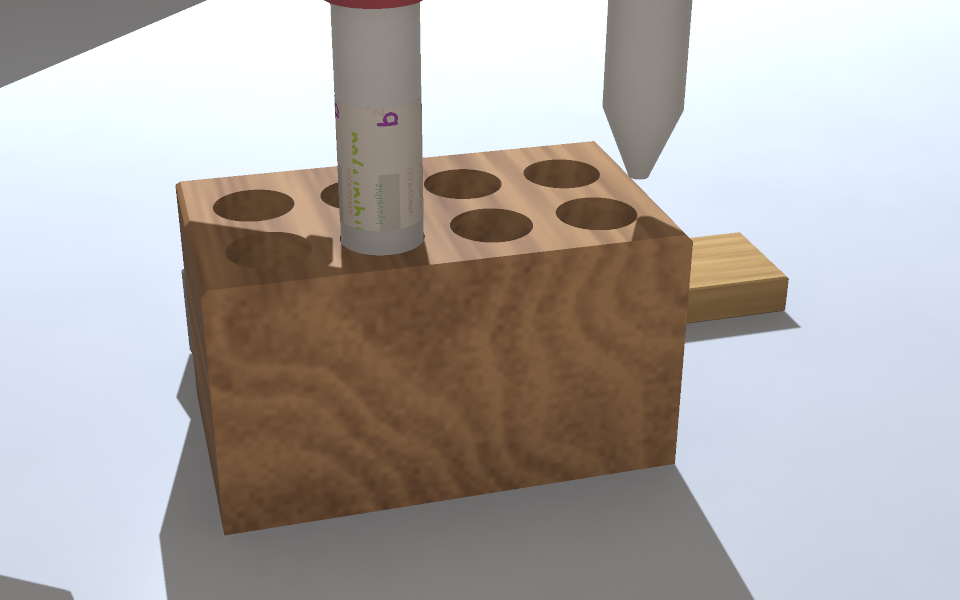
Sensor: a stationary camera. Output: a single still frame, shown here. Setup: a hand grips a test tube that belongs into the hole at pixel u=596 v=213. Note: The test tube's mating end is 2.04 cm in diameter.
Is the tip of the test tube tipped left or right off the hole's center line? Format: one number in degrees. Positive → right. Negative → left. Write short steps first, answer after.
Tip at [638, 176]
30 mm back along its center line: [645, 62]
If it were straight, that would be at [645, 63]
The difference has a component of 0.8 px right
At about 4.05 px/mm, that's 0.8 / 4.05 = 0.2 mm
Its tail end leans asin(0.2 / 30) = 0° that way
Final answer: 0
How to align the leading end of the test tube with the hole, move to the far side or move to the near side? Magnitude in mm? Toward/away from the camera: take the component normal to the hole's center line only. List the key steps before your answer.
Tip at [638, 176], hole at [596, 213]
Gap along the axis ≈ 8.4 mm
Pushed straight in, it lands at [636, 206]
Its miss has a component of 9.1 px to the far side
Scale that way ≈ 1.54 px/mm
Offset = 9.1 / 1.54 = 5.9 mm
Final answer: 5.9 mm to the near side
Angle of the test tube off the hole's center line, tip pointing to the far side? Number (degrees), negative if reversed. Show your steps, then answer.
Tip at [638, 176]
30 mm back along its center line: [645, 62]
If it were straight, that would be at [645, 63]
The difference has a component of 1.4 px to the far side
At about 1.23 px/mm, that's 1.4 / 1.23 = 1.1 mm
Its tail end leans asin(1.1 / 30) = 2° that way, so its tip points to the near side
Final answer: -2
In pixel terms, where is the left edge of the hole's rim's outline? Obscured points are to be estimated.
[555, 211]
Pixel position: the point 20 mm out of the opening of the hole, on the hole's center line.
[599, 140]
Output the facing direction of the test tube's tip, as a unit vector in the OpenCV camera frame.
[-0.02, 0.90, 0.43]
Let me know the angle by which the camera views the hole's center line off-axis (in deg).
66
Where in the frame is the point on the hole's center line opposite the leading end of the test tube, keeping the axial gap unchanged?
[597, 183]
